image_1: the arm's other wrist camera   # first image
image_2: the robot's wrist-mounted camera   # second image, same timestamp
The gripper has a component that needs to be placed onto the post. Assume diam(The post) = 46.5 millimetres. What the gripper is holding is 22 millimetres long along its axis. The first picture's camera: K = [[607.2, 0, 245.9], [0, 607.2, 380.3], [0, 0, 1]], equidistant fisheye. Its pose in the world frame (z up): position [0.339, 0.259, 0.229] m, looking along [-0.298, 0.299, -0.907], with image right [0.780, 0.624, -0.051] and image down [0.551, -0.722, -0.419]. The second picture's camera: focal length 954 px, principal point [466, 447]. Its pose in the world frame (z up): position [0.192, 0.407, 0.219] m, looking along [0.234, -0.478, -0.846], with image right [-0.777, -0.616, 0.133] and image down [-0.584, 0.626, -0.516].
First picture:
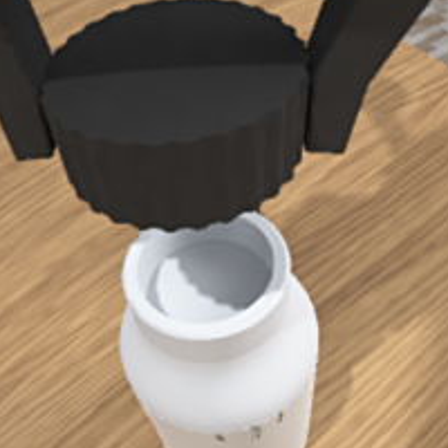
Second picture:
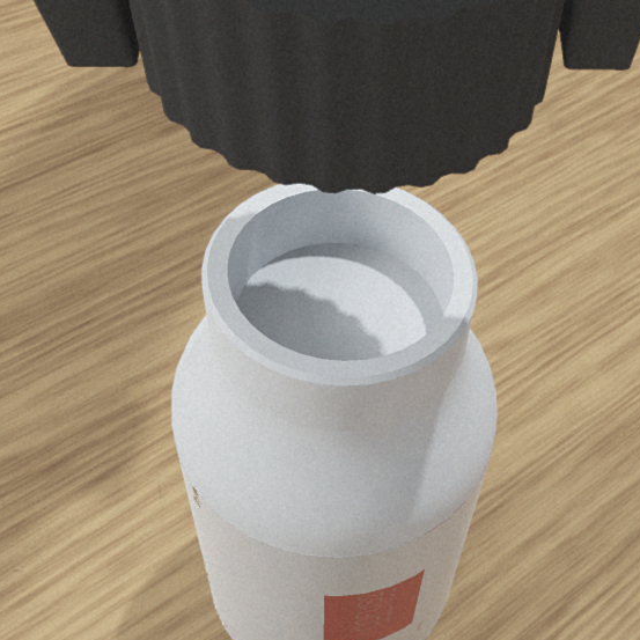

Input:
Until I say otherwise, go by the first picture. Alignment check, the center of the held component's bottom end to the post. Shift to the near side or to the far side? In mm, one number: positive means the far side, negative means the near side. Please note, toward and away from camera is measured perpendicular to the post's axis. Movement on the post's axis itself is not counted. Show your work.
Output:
The first picture: bottom at [183, 141], post at [204, 263]
The second picture: bottom at [350, 47], post at [342, 269]
Let g be the gap along the axis, d the offset away from the first picture's camera, and s the offset to the right in the first picture
s ≈ 0.2 mm
In the first picture it looks 27.2 mm out along the axis: 0.59 g + 0.8 d = 27.2
In the second picture it looks 28.4 mm out along the axis: 0.66 g - 0.74 d - 0.11 s = 28.4
Solving: g = 44.4 mm, d = 1.2 mm
Final answer: -1.2
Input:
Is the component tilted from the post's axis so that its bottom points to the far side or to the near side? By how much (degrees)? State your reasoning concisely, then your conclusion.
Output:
If it were straight, the component would be seen about 48° from end-on
It's seen about 49° from end-on
Its back end leans 49 - 48 = 1° to the far side, so its bottom points to the near side
Final answer: near side, 1°
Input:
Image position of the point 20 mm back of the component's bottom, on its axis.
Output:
[173, 67]
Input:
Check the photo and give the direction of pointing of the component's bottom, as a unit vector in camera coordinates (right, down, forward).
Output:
[0.02, 0.44, 0.90]
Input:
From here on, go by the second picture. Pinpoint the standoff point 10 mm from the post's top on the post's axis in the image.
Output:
[344, 227]
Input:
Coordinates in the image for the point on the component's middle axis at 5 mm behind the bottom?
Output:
[349, 13]
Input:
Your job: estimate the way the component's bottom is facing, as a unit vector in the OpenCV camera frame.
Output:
[-0.10, 0.50, 0.86]
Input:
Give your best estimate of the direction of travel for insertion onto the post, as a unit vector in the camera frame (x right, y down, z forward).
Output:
[-0.13, 0.52, 0.85]
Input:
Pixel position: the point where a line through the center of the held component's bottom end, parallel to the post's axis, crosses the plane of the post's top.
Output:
[342, 275]
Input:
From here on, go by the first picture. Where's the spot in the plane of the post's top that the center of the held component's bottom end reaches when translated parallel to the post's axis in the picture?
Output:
[204, 260]
